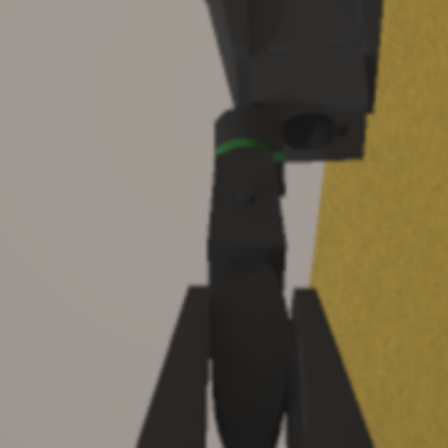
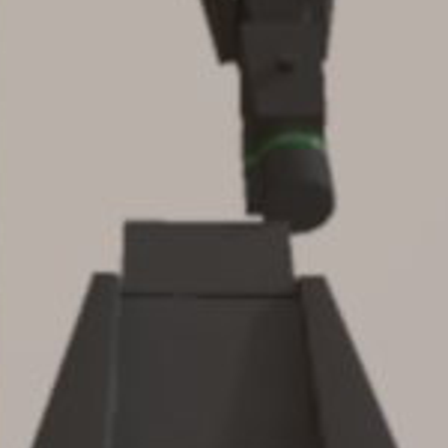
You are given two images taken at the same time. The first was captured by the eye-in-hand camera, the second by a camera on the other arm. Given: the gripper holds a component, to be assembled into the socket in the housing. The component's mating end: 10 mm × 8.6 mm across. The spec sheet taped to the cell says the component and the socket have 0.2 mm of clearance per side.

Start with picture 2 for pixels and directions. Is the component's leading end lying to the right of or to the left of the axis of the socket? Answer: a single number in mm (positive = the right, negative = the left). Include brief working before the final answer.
Leading end at (297,208), socket at (204,269)
Gap along the axis ≈ 3.4 mm
Pushed straight in, it lands at (300,229)
Its miss has a component of 98.9 px to the right
Scale that way ≈ 9.22 px/mm
Offset = 98.9 / 9.22 = 10.7 mm
Final answer: 10.7
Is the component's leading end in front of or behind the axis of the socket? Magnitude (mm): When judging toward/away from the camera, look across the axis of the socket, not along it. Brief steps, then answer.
Picture 2: leading end at (297,208), socket at (204,269)
Picture 1: leading end at (242,125), socket at (309,132)
Let g be the gap along the axis, d the offset away from picture 2's camera, and s the offset to the right in picture 2
s ≈ 10.7 mm
In picture 2 it looks 6.4 mm out along the axis: 0.71 g - 0.7 d + 0.04 s = 6.4
In picture 1 it looks -1.8 mm out along the axis: 0.76 g + 0.64 d - 0.11 s = -1.8
Solving: g = 3.4 mm, d = -5.0 mm
Final answer: 5.0 mm in front
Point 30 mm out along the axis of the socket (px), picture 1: (321,300)
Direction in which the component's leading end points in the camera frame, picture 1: [-0.01, -0.73, 0.68]
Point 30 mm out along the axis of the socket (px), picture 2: (199,104)
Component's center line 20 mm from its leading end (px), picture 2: (283,97)
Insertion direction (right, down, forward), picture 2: [-0.02, 0.56, -0.83]
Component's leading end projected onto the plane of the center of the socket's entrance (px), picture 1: (242,107)
